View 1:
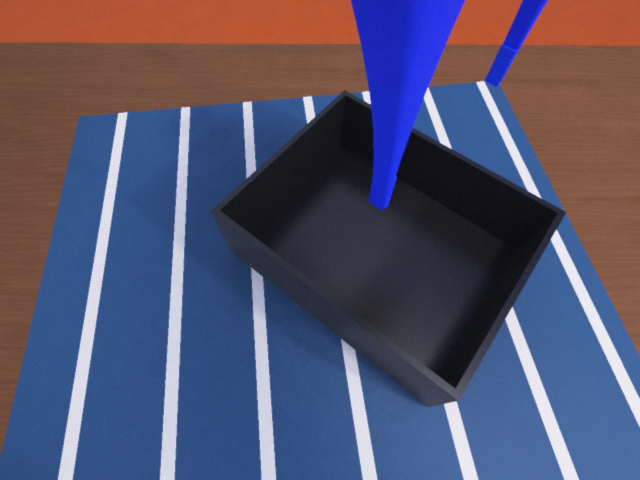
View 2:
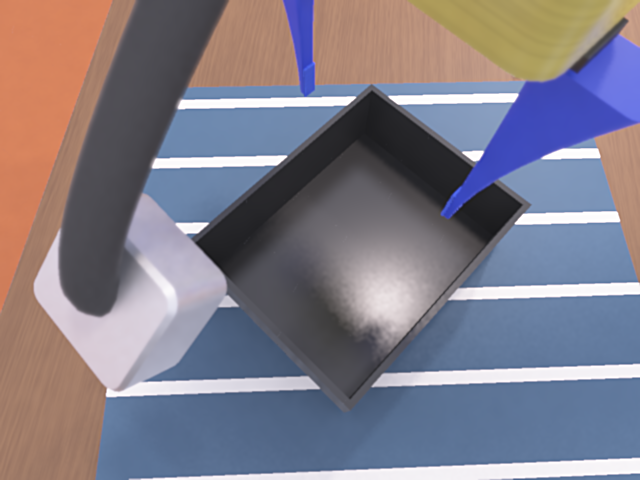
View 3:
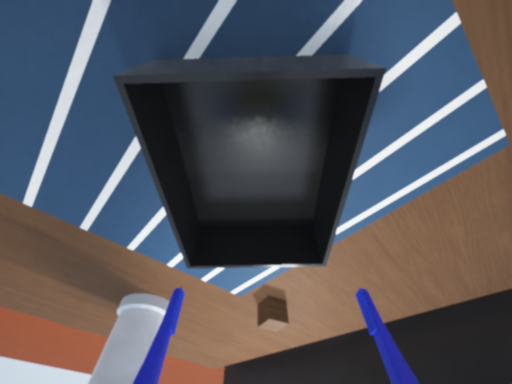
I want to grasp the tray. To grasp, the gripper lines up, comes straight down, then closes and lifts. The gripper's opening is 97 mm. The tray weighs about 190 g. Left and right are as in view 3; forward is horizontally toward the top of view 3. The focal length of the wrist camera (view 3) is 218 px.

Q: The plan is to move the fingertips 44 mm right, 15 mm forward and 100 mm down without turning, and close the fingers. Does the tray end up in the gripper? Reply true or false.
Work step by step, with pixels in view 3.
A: Open fingertips: (260, 170) and (370, 171)
Their height above the table: 22 mm
Way in: clear.
The fingers overlap it by 35 mm from their tips.
Width at the pads: 4 mm
Once gripped, the pads press on it head-on.
Weight: about 190 g
Center of mass: (253, 174), 69 mm horizontally from the middle of where it's gripped
The pads can hold that.
Answer: true

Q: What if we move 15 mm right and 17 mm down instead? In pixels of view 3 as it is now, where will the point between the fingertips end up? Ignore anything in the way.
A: (292, 263)
